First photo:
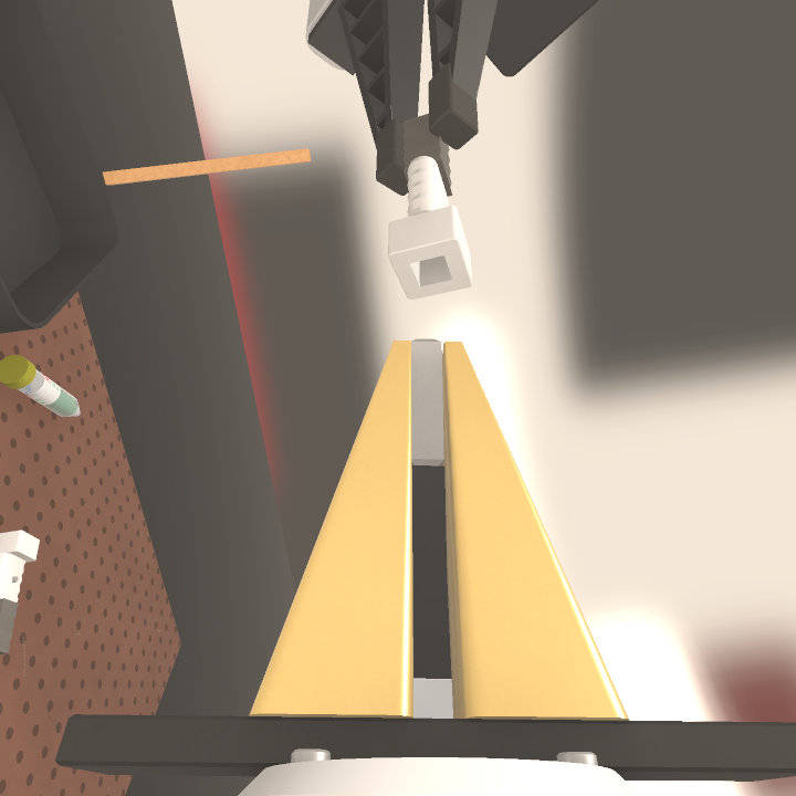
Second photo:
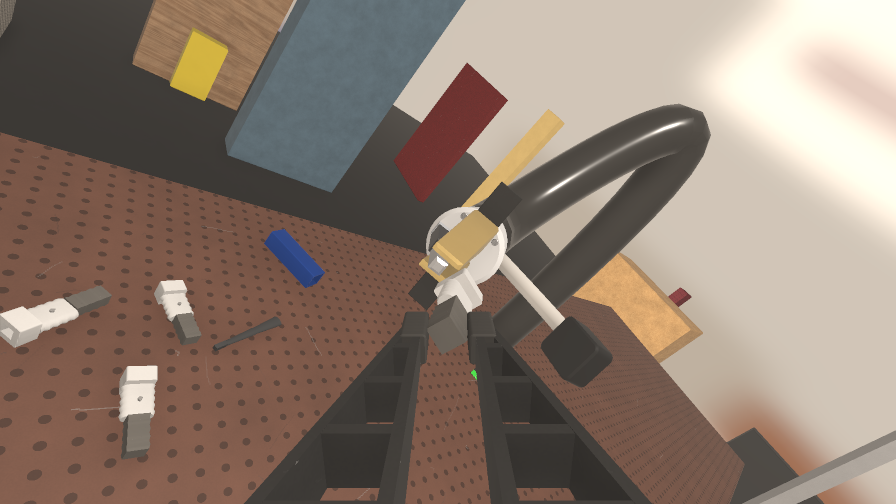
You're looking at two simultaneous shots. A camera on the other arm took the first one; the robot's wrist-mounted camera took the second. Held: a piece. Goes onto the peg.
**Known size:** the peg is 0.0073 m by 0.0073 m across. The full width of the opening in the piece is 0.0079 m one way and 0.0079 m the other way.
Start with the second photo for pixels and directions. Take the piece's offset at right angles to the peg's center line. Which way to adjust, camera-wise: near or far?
Near.

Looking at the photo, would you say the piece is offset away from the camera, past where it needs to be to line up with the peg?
Yes

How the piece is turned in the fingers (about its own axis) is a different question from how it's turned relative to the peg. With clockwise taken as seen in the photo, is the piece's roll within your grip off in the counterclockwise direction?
Yes

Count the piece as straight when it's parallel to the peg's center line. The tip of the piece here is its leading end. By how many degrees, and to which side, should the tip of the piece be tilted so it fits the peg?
7° to the left

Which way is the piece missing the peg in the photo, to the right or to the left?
It's missing it to the right.

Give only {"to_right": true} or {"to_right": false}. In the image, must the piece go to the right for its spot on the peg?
{"to_right": false}

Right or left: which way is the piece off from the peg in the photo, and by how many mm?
Right, 10 mm

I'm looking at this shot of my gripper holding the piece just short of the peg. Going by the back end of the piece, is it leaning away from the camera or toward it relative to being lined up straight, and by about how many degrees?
Toward the camera, 5°

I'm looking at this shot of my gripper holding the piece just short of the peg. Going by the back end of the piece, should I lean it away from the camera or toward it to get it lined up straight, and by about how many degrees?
Away from the camera, 5°

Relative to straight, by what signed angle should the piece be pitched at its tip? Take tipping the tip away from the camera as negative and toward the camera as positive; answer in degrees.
+5°

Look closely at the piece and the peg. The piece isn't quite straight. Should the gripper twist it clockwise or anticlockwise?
anticlockwise

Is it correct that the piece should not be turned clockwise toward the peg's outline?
Yes

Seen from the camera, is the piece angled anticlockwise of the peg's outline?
No
